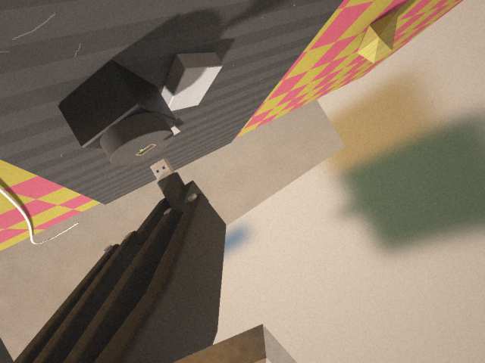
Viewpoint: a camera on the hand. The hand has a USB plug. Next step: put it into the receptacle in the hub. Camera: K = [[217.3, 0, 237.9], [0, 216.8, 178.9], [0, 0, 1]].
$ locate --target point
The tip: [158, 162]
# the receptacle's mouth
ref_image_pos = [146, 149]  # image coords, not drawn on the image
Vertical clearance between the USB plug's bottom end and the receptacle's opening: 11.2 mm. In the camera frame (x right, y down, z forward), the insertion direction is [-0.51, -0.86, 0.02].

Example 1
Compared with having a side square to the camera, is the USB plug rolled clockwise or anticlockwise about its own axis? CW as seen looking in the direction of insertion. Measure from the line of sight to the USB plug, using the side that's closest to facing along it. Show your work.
Across its tip, its midline runs from [151, 166] to [164, 157]
Square to the camera, that would run from [149, 166] to [166, 158]
So it's rolled about 27° anticlockwise
Final answer: Anticlockwise
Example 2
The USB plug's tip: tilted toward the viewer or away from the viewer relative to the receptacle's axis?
Toward
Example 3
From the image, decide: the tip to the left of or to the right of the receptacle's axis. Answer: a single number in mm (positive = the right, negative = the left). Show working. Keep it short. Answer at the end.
Tip at [158, 162], receptacle at [146, 149]
Gap along the axis ≈ 11.2 mm
Pushed straight in, it lands at [149, 148]
Its miss has a component of 4.2 px to the right
Scale that way ≈ 1.51 px/mm
Offset = 4.2 / 1.51 = 2.8 mm
Final answer: +2.8
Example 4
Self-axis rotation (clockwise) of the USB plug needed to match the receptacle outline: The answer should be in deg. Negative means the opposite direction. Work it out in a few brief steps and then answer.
Across its tip, its midline runs from [151, 166] to [164, 157]
Matched to the receptacle, that would run from [151, 166] to [164, 157]
So it's rolled about 0°
Final answer: 0
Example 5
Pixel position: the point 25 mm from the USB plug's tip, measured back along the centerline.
[176, 193]
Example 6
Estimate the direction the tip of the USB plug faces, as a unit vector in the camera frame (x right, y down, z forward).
[-0.48, -0.87, -0.09]
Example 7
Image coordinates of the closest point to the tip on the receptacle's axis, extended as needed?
[154, 163]
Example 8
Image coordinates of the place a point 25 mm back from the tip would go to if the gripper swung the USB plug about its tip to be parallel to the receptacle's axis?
[176, 192]
